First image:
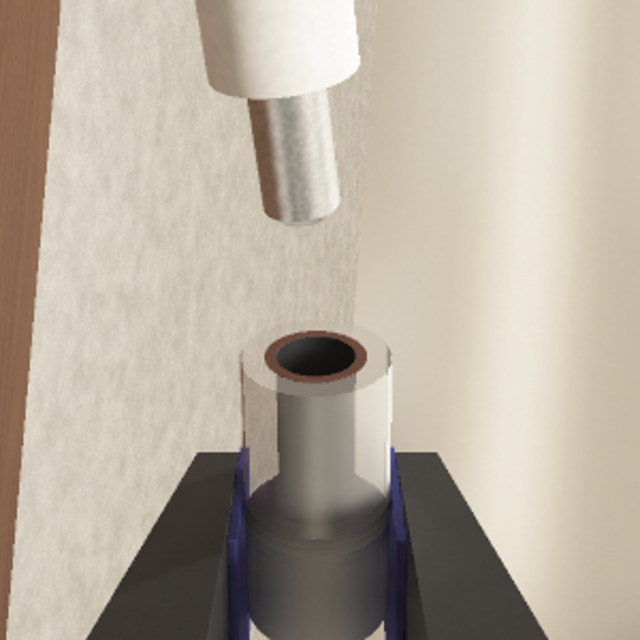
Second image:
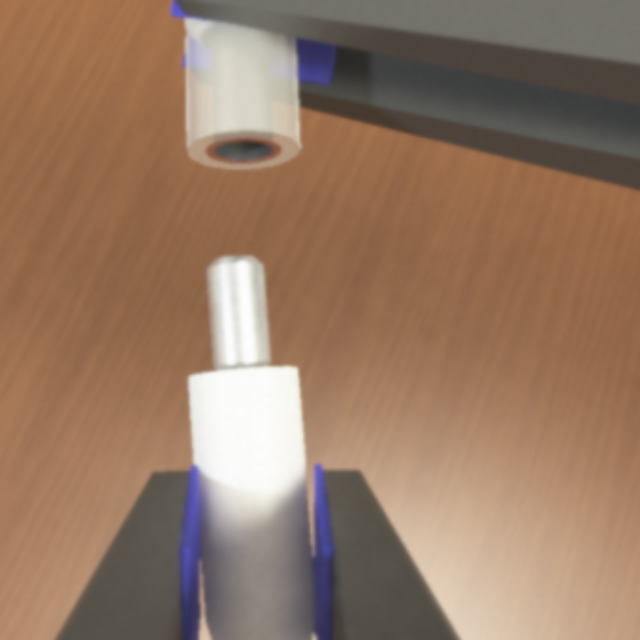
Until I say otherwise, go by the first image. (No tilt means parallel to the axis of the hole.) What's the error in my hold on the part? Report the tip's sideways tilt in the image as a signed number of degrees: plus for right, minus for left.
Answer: 6°

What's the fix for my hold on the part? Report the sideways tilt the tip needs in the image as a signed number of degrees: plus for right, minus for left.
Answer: -6°

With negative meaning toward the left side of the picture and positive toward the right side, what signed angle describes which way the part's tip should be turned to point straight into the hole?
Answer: -6°

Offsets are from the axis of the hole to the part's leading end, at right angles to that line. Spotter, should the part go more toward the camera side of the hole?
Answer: Yes

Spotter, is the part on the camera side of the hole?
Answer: No

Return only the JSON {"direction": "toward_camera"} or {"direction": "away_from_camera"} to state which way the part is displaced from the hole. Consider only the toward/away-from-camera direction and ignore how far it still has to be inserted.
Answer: {"direction": "away_from_camera"}

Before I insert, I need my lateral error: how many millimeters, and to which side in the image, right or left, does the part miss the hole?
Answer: 1 mm, left

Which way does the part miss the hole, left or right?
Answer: left

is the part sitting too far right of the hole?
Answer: no

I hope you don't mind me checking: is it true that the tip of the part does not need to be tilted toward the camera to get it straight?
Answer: No
